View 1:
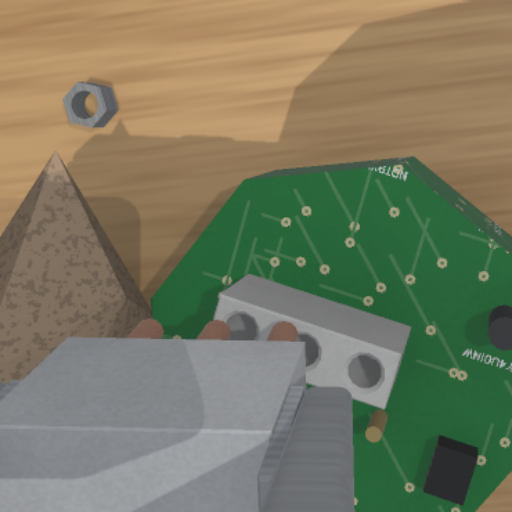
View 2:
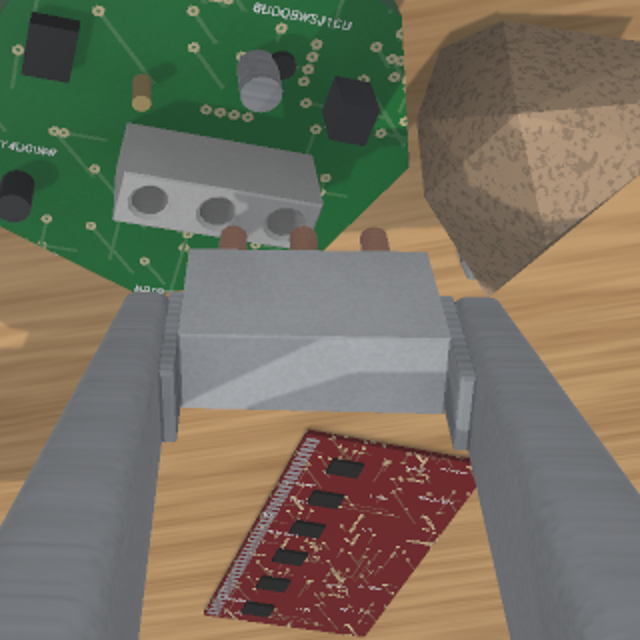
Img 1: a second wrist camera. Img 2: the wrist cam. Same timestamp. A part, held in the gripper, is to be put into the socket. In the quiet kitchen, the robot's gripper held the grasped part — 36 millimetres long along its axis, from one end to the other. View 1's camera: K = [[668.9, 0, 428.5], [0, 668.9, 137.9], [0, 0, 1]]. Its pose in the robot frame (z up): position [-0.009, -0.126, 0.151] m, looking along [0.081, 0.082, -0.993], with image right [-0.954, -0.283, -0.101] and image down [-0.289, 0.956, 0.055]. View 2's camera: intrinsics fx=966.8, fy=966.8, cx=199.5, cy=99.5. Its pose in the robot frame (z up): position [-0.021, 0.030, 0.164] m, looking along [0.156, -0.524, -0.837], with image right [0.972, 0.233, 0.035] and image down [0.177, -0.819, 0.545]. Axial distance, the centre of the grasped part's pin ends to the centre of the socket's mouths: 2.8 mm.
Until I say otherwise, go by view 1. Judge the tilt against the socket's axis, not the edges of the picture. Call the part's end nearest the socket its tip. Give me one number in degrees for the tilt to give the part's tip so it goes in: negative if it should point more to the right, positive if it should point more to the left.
-5°
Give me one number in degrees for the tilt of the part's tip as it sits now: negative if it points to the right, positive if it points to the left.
+5°
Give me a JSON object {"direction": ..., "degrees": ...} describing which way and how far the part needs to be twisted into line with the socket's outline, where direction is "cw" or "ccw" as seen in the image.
{"direction": "cw", "degrees": 15}
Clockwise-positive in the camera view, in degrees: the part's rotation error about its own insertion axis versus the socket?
-15°
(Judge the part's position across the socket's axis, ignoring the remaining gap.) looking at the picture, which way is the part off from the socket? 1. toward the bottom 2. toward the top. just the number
2
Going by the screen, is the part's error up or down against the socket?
The error is up on the screen.
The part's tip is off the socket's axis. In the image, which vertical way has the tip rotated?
Up
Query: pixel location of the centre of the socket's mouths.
(301, 352)
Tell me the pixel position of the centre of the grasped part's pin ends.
(217, 331)
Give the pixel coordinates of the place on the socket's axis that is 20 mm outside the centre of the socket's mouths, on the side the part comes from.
(262, 401)
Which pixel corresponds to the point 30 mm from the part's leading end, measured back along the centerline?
(146, 443)
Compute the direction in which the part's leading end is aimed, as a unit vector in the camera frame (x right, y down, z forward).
[0.01, -0.22, 0.98]
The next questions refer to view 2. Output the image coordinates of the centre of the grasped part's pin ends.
(303, 237)
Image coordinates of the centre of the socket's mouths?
(218, 214)
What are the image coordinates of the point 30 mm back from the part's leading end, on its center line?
(310, 349)
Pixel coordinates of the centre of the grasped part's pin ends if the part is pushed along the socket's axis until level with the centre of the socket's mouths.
(301, 227)
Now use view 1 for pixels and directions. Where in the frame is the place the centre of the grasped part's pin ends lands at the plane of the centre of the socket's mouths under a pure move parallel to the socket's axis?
(223, 326)
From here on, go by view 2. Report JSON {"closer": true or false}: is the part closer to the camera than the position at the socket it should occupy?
{"closer": false}
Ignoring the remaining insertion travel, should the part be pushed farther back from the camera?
No.
